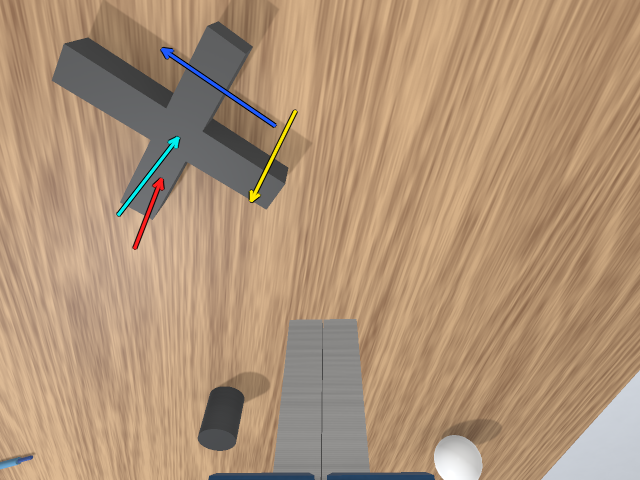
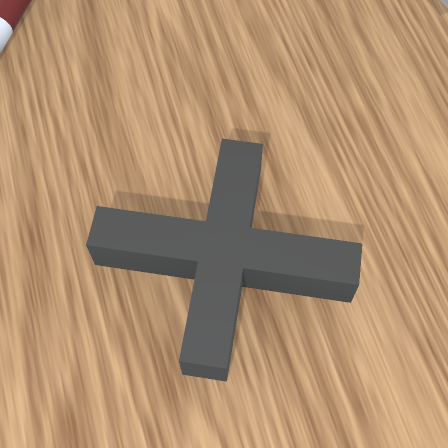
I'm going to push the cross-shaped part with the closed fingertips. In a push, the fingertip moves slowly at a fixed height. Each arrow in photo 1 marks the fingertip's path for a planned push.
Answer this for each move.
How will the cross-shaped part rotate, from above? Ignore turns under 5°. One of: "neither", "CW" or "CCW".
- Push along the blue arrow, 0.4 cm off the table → CCW
